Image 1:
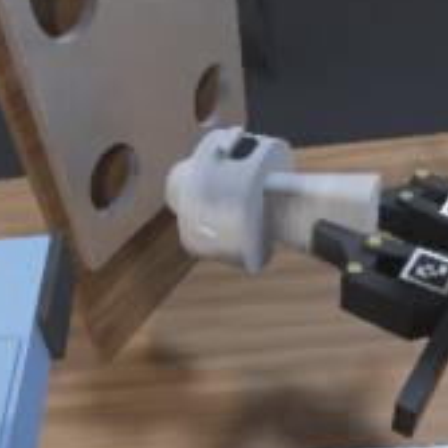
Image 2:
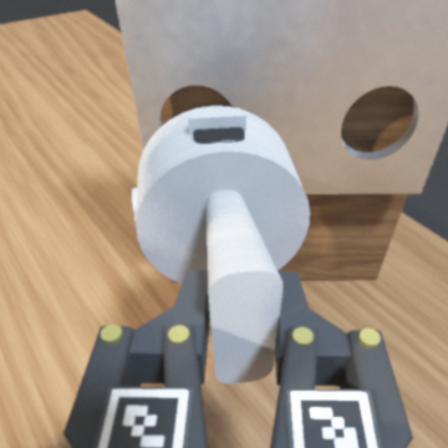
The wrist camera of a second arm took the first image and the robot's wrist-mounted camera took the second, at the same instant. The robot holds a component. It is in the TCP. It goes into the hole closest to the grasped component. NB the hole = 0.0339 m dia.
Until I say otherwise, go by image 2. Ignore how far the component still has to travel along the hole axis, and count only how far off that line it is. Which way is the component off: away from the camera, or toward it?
toward
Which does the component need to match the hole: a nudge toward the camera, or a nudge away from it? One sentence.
It needs a nudge away from the camera.
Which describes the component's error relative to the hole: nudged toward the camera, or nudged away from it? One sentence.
It's nudged toward the camera.
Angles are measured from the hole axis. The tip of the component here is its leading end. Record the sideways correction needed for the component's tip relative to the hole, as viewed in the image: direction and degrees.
Right, 7°
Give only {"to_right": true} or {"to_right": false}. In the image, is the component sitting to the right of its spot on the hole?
{"to_right": true}
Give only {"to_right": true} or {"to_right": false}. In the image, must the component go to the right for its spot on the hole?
{"to_right": false}
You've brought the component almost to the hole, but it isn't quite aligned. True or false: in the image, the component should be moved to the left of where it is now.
True
